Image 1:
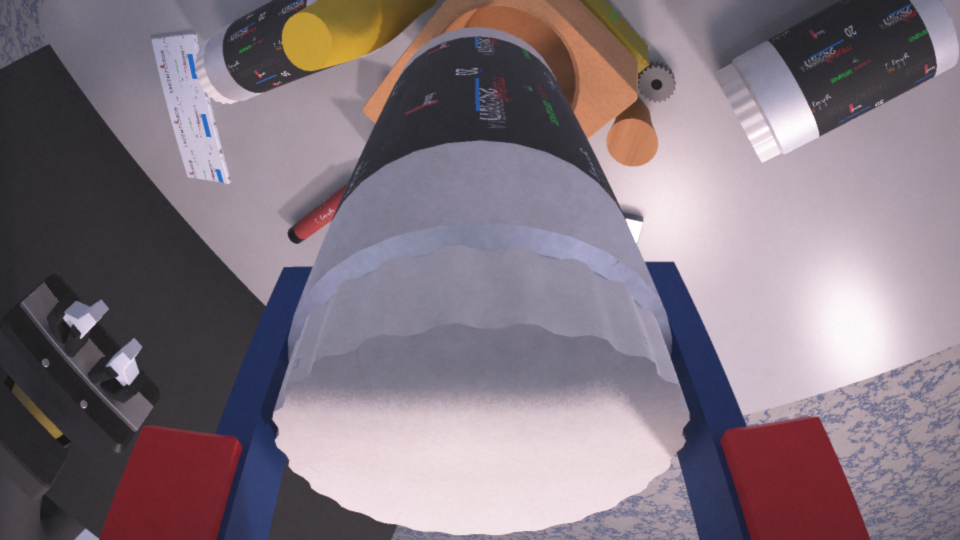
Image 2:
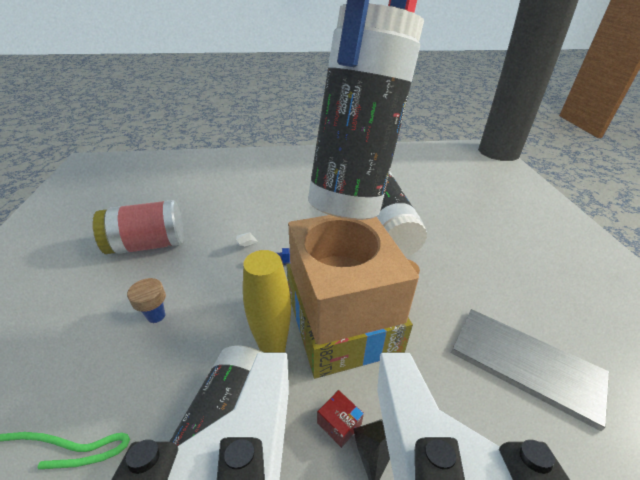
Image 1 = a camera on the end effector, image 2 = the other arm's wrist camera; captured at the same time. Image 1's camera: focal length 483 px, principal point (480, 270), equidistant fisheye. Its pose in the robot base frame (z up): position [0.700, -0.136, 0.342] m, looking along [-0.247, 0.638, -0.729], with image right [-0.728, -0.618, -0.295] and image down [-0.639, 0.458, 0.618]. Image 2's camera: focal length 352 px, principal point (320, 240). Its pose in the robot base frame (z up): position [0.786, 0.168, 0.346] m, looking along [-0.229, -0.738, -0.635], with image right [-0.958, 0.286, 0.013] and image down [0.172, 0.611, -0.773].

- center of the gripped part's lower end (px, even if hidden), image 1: (476, 106)
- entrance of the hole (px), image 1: (498, 80)
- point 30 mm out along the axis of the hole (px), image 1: (477, 104)
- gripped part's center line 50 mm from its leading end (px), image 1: (477, 168)
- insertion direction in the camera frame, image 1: [0.29, -0.62, 0.73]
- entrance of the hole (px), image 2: (341, 240)
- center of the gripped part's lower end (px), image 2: (343, 207)
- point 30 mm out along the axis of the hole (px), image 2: (343, 211)
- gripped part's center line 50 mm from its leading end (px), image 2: (355, 145)
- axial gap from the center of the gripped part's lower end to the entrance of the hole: 33.9 mm
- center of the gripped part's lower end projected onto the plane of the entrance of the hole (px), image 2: (341, 239)
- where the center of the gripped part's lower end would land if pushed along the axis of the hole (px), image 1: (500, 79)
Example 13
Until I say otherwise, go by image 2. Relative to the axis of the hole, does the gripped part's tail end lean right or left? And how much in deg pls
right, 7°
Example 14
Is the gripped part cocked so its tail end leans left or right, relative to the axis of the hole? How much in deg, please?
right, 7°
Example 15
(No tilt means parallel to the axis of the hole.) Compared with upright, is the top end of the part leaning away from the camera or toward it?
away
